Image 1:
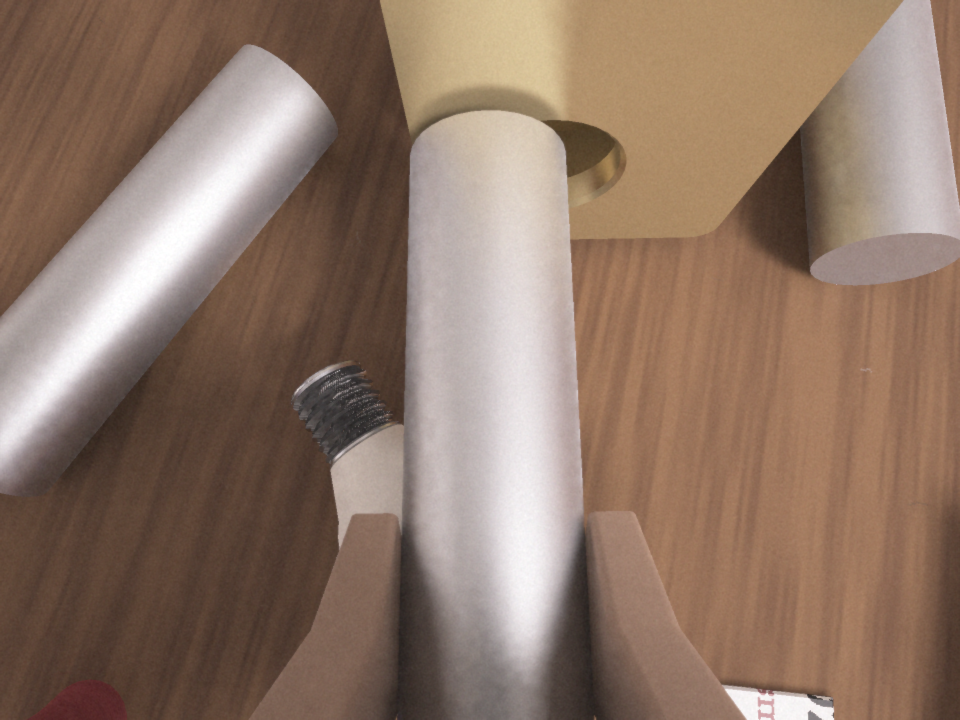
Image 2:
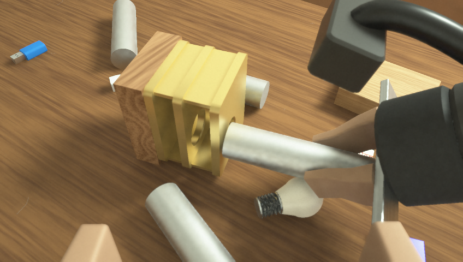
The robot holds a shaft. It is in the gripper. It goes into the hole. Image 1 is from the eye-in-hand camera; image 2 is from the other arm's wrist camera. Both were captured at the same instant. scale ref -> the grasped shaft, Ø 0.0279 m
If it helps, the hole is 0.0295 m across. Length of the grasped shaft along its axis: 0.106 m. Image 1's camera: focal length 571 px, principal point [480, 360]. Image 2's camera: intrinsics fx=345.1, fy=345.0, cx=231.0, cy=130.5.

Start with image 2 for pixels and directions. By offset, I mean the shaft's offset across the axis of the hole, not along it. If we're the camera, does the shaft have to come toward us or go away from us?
away from us

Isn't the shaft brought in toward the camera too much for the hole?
Yes

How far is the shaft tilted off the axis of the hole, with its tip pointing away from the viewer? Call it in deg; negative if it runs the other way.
0

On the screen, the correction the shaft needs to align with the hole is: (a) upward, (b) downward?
(a) upward

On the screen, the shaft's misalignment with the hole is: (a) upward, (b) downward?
(b) downward
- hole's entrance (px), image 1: [543, 172]
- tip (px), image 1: [487, 161]
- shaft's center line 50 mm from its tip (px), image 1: [491, 438]
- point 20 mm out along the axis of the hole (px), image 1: [547, 268]
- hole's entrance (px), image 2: [229, 135]
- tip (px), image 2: [228, 139]
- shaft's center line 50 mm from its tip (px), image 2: [292, 156]
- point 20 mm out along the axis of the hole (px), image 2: [253, 141]
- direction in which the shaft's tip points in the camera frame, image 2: [-0.95, -0.24, 0.19]
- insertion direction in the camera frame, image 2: [-0.95, -0.24, 0.19]
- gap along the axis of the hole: 2.3 mm
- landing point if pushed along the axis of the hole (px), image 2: [225, 138]
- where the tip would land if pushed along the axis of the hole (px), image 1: [487, 150]
